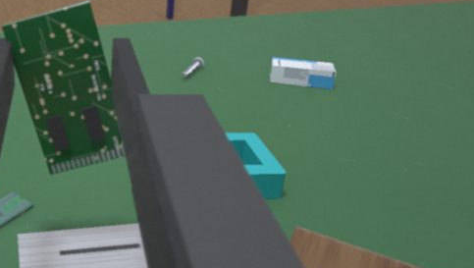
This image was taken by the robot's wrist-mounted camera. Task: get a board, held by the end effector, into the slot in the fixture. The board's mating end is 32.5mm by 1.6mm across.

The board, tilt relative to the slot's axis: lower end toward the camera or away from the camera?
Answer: Toward
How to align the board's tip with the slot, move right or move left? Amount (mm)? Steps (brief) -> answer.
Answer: Lower end at [90, 164], slot at [100, 249]
Gap along the axis ≈ 38.3 mm
Pushed straight in, it lands at [89, 244]
Its miss has a component of 11.2 px left
Scale that way ≈ 2.42 px/mm
Offset = 11.2 / 2.42 = 4.6 mm
=> Right, 4.6 mm
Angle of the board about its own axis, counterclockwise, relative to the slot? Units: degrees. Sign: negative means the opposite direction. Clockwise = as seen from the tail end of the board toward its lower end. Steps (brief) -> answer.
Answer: Across its lower end, its midline runs from [50, 174] to [131, 154]
Matched to the slot, that would run from [50, 176] to [130, 151]
So it's rolled about 7° clockwise
=> -7
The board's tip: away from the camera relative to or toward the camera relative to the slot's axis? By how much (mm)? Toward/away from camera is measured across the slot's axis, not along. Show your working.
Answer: Lower end at [90, 164], slot at [100, 249]
Gap along the axis ≈ 38.3 mm
Pushed straight in, it lands at [89, 244]
Its miss has a component of 4.6 px away from the camera
Scale that way ≈ 1.66 px/mm
Offset = 4.6 / 1.66 = 2.8 mm
=> Away, 2.8 mm
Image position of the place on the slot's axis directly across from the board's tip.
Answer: [102, 168]
